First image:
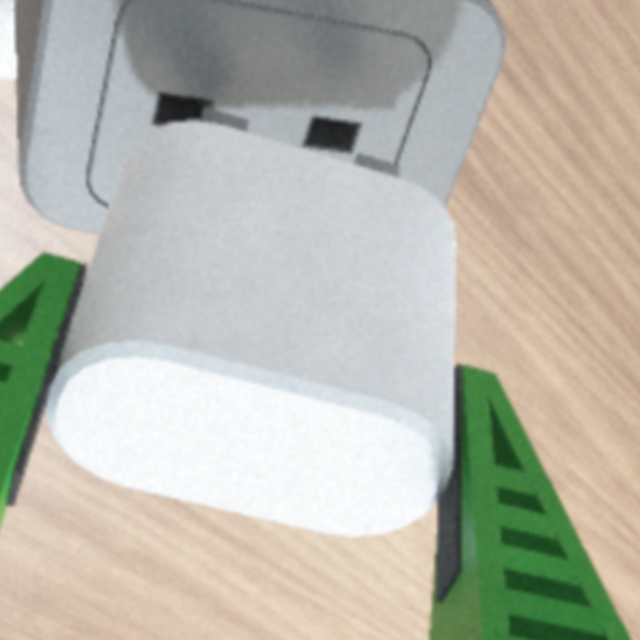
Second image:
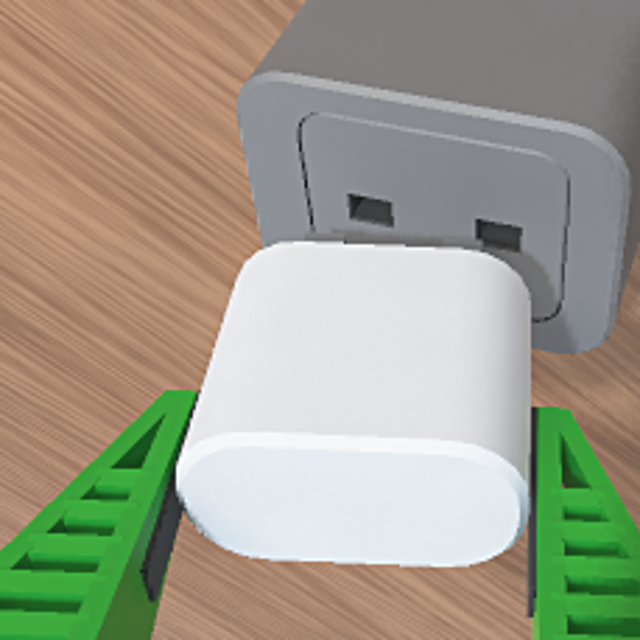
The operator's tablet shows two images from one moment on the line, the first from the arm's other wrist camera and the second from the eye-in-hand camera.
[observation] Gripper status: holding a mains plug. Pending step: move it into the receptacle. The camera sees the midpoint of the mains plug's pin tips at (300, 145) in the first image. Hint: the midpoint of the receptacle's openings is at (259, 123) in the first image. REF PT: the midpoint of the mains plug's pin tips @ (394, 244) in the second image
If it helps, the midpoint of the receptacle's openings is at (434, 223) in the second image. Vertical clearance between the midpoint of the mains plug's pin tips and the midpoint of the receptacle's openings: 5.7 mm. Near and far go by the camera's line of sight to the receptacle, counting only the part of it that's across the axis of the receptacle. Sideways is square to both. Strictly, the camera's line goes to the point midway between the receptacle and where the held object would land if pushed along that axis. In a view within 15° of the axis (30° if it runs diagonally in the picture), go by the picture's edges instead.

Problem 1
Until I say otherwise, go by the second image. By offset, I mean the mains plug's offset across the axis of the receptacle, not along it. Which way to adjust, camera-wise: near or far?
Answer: Near.

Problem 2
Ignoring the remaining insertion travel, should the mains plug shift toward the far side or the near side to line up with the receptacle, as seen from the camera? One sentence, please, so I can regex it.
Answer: It should shift toward the near side.

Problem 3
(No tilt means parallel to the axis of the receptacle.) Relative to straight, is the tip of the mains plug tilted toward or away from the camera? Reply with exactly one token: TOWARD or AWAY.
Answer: AWAY

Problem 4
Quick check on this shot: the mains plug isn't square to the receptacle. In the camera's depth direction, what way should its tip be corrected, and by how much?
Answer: Toward the camera, 11°

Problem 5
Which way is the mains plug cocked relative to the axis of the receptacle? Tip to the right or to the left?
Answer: Left
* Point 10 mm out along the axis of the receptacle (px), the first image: (270, 163)
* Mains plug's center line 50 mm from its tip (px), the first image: (259, 405)
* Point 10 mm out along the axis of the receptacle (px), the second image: (414, 263)
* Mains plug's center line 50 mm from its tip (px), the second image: (359, 468)
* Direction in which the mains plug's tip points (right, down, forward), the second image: [0.02, -0.70, 0.72]
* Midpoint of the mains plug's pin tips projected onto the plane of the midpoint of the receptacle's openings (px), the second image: (406, 222)
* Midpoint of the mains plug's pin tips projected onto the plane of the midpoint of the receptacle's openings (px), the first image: (293, 123)

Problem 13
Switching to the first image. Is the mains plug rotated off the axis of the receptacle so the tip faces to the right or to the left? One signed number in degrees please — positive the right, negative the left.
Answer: 15

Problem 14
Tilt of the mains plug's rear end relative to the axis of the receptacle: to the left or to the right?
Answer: Left

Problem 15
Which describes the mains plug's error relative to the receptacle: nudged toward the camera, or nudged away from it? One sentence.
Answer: It's nudged away from the camera.

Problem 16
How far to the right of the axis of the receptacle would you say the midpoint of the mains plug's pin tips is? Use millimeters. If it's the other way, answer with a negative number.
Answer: 4.8
